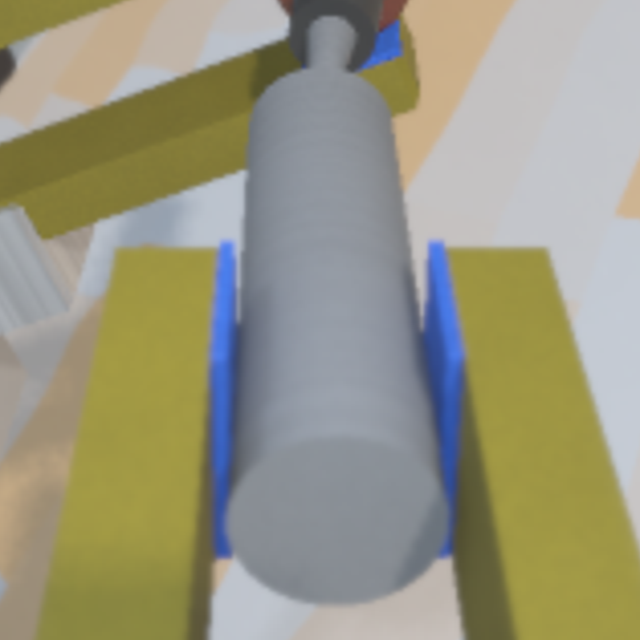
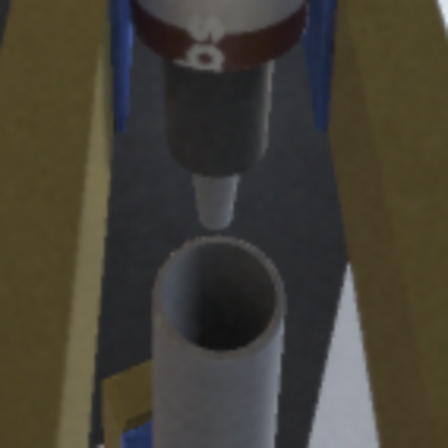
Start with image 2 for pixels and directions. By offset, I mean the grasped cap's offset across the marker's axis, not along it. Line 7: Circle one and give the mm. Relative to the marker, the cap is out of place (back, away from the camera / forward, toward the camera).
Back, away from the camera, 1.1 mm

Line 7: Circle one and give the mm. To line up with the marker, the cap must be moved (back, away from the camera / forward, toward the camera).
Forward, toward the camera, 1.1 mm

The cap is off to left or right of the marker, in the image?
Right

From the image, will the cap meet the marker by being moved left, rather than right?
Yes

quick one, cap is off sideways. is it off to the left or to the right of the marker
to the right

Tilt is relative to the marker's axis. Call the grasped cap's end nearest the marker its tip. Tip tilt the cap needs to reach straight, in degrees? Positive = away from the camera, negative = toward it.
+6.6°

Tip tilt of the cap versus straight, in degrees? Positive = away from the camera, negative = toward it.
-6.6°

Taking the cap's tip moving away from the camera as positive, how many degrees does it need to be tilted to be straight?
6.6°
